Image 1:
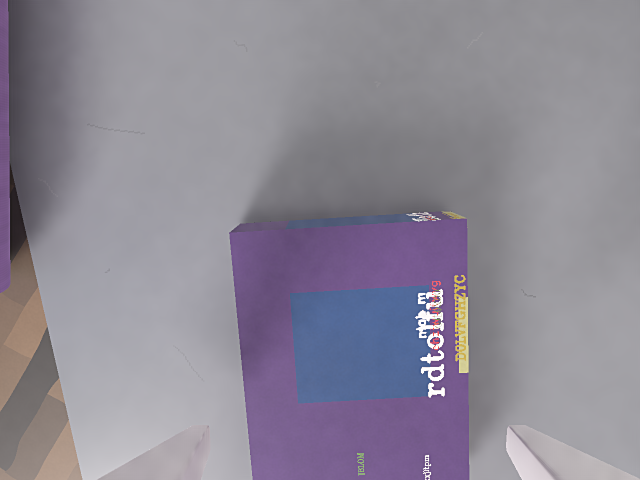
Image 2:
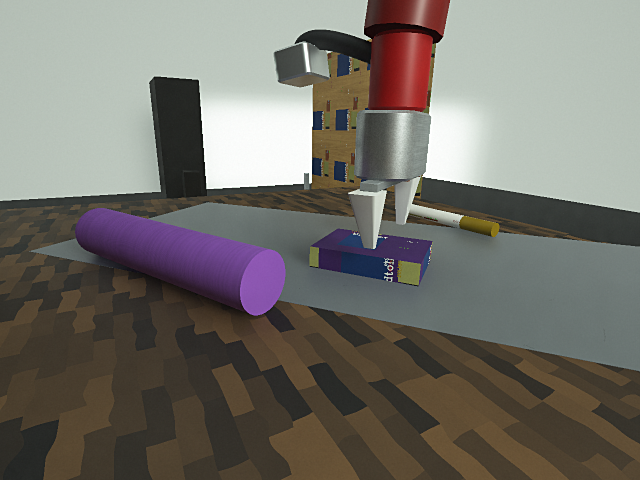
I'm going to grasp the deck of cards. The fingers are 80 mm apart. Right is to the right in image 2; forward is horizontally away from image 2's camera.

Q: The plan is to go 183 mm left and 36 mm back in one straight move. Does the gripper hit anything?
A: Yes.
